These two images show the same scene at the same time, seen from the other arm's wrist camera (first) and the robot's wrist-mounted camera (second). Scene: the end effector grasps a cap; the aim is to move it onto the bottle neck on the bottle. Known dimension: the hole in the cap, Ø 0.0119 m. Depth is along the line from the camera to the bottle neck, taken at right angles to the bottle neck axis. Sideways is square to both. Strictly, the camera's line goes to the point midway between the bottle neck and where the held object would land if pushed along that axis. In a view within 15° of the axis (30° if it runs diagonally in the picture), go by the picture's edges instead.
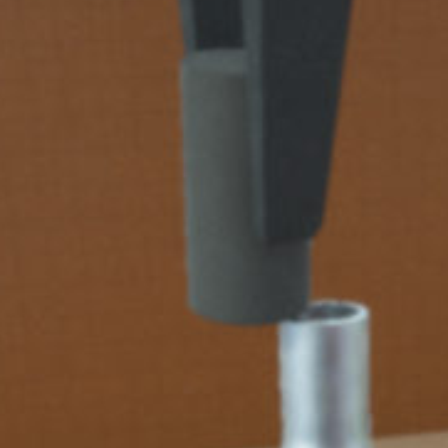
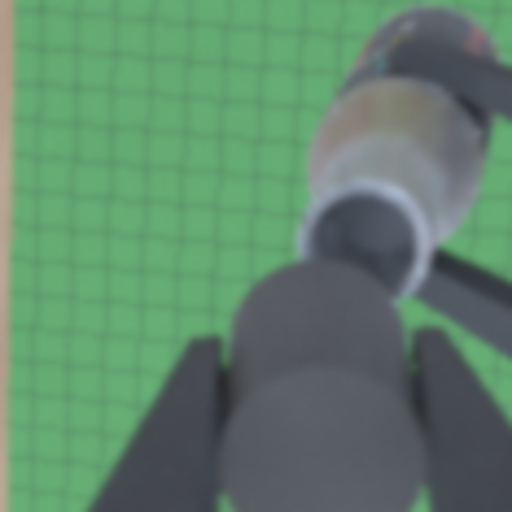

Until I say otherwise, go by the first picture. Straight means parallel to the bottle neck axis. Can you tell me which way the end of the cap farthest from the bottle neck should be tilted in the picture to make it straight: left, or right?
Left

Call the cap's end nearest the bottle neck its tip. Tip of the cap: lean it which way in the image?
Right

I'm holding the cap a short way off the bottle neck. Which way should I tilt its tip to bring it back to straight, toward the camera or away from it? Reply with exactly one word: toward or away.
toward

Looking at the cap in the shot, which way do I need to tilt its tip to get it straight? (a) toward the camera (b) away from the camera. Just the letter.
a

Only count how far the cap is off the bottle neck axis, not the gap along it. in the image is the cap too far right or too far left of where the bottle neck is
too far left

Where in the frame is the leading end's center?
(249, 304)

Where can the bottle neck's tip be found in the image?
(323, 311)

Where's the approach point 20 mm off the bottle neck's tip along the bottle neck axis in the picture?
(318, 146)

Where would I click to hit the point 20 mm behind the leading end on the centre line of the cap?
(248, 141)

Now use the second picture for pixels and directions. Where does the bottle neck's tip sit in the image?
(363, 246)

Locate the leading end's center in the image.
(317, 342)

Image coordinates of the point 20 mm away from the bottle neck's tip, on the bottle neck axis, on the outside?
(336, 315)

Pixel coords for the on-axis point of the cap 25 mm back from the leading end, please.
(321, 445)

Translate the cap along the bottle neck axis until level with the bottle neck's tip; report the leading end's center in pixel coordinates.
(319, 338)

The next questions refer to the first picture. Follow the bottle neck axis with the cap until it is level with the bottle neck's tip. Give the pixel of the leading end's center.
(249, 313)
